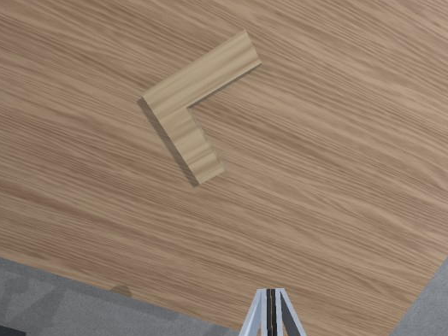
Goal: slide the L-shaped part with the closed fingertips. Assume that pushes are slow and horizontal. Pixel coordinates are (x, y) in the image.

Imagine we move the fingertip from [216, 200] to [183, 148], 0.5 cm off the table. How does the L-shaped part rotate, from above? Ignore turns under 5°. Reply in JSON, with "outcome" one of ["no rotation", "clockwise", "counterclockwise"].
{"outcome": "clockwise"}
